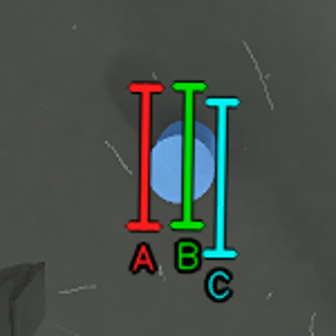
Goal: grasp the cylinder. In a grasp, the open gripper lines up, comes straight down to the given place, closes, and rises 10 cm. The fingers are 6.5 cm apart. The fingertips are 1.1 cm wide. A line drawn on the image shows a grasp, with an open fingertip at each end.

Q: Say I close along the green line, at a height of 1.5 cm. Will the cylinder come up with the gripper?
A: Yes.
